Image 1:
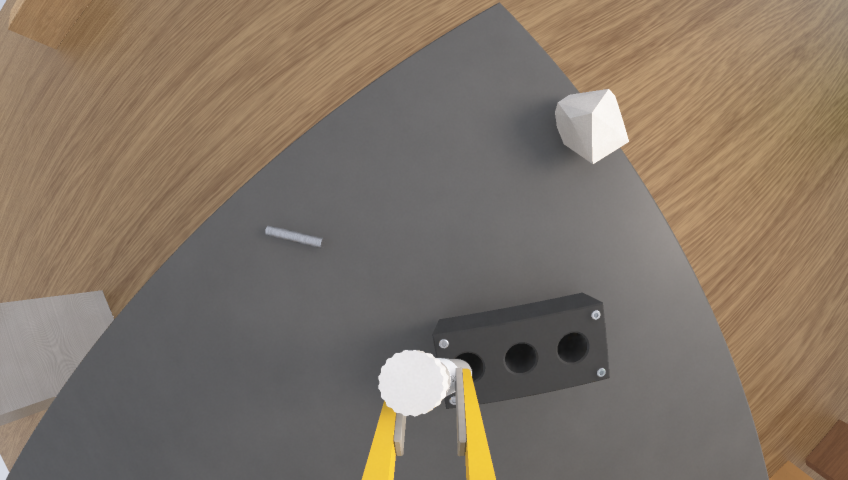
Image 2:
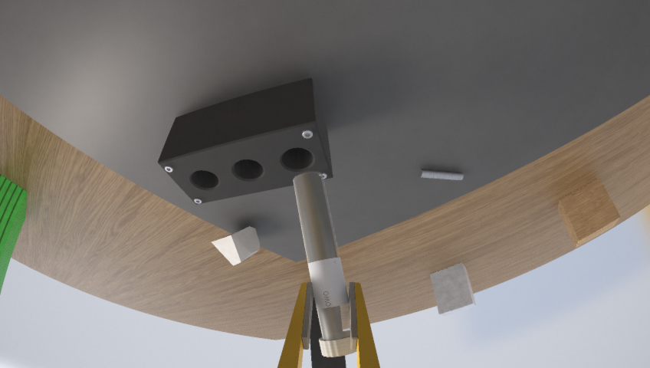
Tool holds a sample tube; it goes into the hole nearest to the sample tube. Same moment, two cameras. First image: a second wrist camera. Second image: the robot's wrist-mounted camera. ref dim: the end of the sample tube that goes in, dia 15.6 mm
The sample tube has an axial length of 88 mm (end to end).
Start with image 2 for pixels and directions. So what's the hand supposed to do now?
Swing the sample tube's tail end 8° left and 18° towards the camera, pivoting on its tip. Shift the sample tube 5.1 mm left. Then guide it straight in.
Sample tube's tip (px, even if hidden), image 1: (457, 374)
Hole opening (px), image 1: (467, 368)
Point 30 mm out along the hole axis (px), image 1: (466, 389)
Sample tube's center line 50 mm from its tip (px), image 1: (437, 378)
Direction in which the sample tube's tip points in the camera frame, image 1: [0.23, 0.31, 0.92]
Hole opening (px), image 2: (297, 160)
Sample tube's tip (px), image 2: (307, 176)
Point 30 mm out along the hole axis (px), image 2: (298, 206)
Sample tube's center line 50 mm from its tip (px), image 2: (326, 273)
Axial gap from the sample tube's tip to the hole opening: 11.3 mm
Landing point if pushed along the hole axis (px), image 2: (306, 160)
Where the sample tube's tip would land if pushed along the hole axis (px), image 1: (458, 367)
